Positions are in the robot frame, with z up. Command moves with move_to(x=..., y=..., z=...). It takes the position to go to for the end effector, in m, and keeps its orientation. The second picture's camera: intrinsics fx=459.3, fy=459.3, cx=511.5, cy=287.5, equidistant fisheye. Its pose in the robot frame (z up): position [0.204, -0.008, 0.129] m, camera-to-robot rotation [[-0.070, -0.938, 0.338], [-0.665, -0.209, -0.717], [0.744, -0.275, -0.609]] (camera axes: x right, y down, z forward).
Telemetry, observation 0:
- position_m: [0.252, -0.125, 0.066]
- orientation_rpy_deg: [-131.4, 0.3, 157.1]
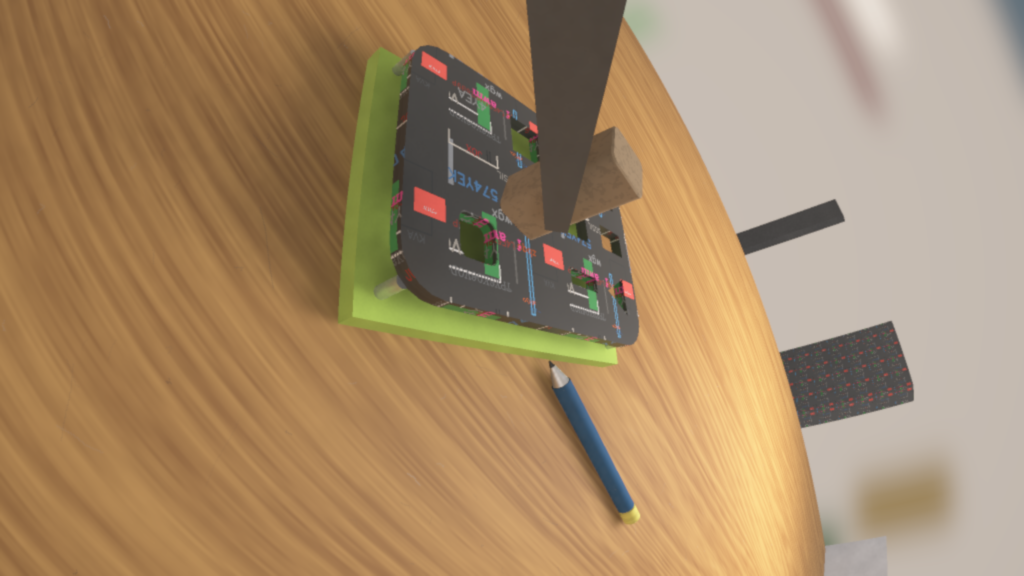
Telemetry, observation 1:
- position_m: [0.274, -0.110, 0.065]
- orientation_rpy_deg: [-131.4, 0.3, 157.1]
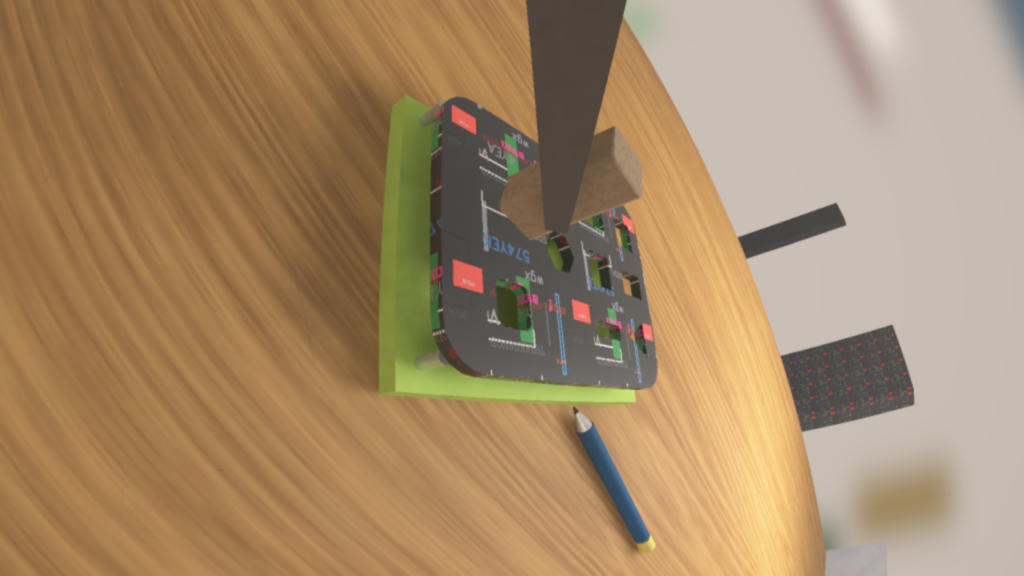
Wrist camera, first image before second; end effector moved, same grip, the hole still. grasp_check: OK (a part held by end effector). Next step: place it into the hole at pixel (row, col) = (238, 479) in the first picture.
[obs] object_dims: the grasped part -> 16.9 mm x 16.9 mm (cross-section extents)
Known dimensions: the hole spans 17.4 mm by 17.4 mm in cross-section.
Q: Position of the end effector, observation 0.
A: [0.252, -0.125, 0.066]
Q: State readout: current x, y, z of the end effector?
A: [0.274, -0.110, 0.065]
